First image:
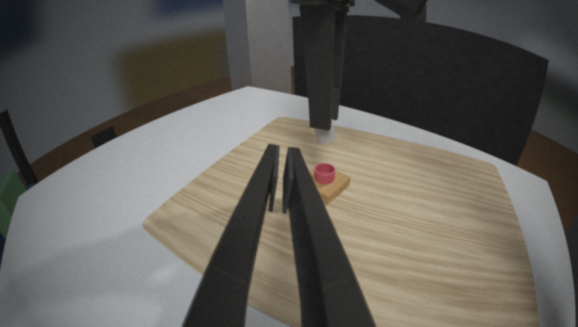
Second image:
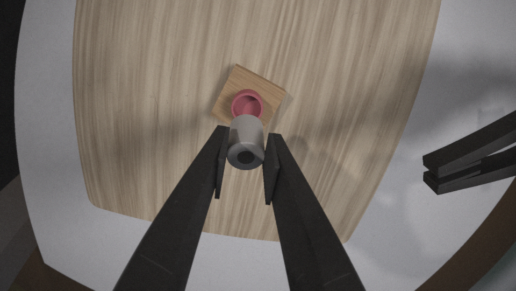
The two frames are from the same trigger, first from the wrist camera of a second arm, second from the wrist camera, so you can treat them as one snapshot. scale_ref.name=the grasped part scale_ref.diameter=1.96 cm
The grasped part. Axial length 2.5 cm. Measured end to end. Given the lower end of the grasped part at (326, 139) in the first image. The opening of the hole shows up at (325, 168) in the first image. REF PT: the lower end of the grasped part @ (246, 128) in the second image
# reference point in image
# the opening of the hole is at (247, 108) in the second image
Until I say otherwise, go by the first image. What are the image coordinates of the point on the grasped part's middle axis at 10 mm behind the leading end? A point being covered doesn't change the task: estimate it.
(324, 130)
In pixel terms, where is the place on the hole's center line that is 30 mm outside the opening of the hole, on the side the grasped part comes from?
(326, 145)
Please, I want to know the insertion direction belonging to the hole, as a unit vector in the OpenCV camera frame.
[0.03, 0.84, 0.55]
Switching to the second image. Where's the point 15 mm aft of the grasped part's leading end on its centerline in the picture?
(246, 145)
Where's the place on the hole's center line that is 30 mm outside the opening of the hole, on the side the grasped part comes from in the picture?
(246, 123)
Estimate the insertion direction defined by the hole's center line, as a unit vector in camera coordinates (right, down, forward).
[-0.03, -0.44, 0.90]
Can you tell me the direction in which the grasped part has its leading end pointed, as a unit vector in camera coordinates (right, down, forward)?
[-0.03, -0.65, 0.76]
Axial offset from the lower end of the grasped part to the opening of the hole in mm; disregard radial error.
36.8 mm
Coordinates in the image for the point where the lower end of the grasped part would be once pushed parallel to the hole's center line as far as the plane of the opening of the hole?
(247, 109)
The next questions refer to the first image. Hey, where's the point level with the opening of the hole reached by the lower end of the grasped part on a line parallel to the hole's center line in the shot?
(324, 168)
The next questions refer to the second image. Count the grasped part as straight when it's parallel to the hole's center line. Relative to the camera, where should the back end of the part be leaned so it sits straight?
Toward the camera
